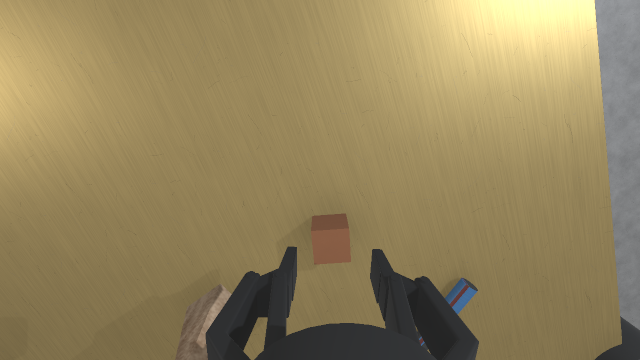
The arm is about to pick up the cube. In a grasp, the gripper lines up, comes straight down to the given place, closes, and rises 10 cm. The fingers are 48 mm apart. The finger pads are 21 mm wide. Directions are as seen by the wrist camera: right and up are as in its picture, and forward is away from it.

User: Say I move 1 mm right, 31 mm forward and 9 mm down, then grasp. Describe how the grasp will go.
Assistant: The fingers miss it, and close on air.
